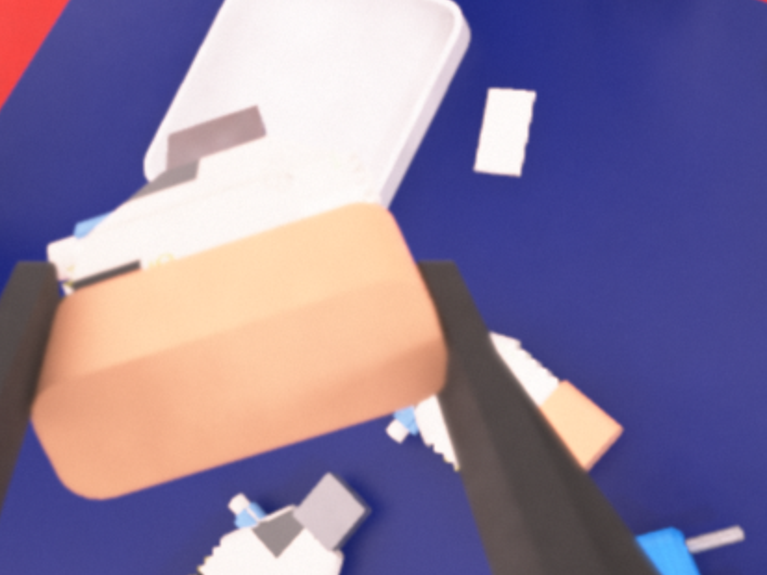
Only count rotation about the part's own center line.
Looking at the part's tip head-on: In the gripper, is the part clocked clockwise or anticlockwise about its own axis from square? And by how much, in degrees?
Clockwise, 18.7°
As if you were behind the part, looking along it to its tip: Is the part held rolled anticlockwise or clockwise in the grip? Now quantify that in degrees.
Anticlockwise, 18.7°
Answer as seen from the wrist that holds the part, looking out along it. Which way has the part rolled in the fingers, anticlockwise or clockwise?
Anticlockwise
